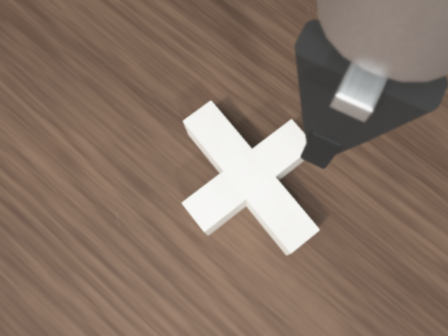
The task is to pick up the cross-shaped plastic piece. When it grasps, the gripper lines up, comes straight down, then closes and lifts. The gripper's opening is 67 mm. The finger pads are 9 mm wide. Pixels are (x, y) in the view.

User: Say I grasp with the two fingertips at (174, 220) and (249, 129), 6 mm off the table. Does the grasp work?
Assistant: Yes
